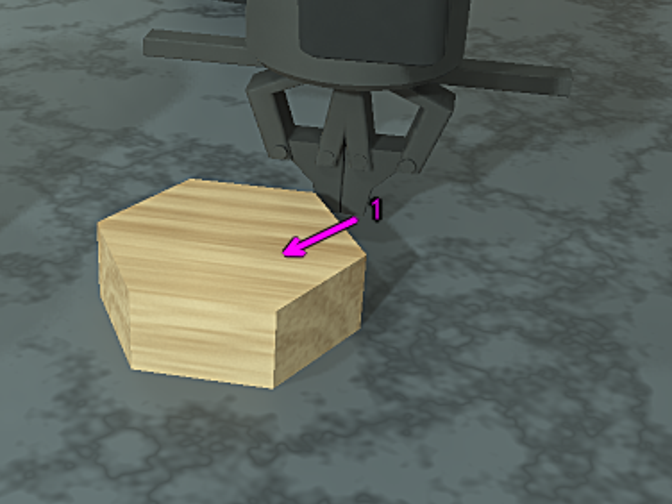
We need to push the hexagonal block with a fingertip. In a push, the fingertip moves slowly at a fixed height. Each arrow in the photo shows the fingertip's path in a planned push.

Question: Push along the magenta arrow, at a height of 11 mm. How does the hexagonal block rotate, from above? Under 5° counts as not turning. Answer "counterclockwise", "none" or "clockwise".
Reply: none
